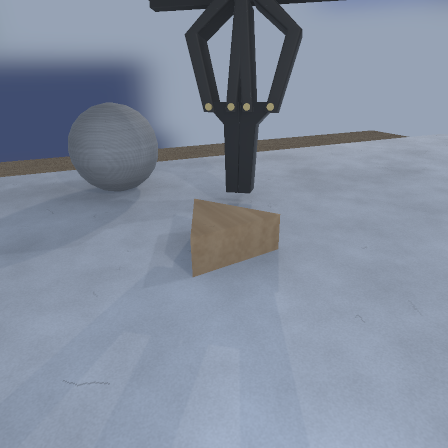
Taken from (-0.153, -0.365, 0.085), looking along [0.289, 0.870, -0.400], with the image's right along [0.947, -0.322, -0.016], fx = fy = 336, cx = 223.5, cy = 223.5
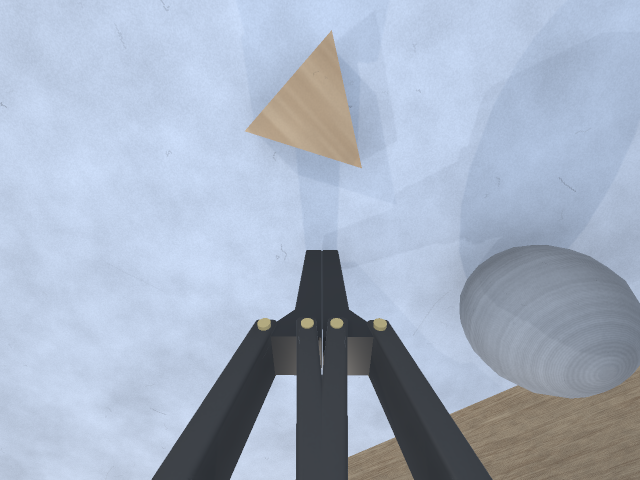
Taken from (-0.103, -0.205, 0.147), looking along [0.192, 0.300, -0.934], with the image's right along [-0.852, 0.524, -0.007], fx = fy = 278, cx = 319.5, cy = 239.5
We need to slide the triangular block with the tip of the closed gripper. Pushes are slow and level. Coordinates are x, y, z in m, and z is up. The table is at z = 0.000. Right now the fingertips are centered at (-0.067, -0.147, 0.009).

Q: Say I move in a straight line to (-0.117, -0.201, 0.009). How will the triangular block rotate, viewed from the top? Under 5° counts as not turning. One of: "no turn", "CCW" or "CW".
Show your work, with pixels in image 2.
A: The push goes from (322, 265) to (353, 122).
In image 2, it goes mostly up.
The center of mass is at (313, 115).
The push's line passes right of the center of mass.
Pushing up, right of the center of mass, turns it counterclockwise.
Answer: CCW

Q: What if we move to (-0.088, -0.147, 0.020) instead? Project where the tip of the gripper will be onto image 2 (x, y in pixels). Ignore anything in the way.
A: (357, 255)
